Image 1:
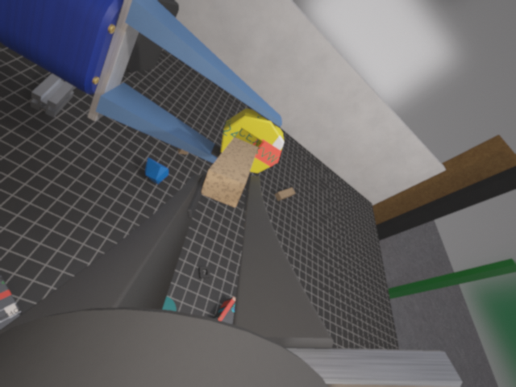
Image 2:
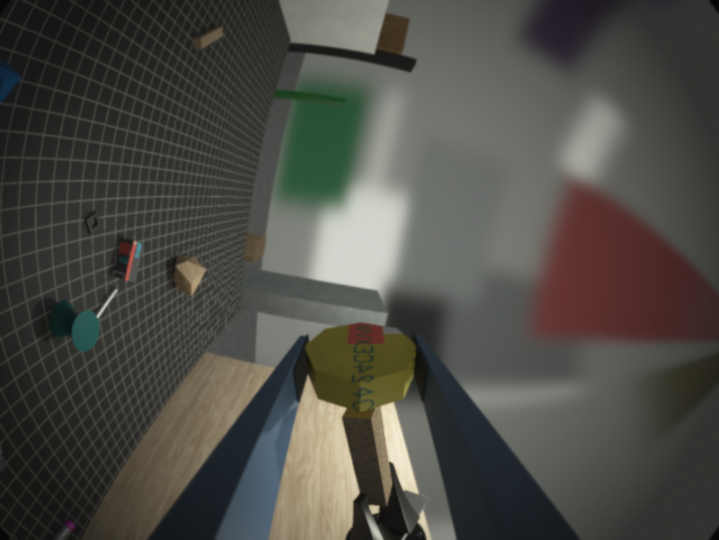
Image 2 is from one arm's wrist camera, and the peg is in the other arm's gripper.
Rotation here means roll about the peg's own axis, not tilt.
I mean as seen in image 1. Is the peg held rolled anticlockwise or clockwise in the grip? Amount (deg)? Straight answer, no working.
21 degrees clockwise
